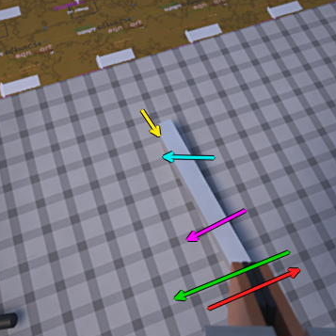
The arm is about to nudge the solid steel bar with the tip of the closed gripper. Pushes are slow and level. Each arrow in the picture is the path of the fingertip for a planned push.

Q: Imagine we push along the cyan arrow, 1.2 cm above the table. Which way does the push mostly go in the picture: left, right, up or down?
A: left

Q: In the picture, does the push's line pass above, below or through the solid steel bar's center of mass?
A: Above it

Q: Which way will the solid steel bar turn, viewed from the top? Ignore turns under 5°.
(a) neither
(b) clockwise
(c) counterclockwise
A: c
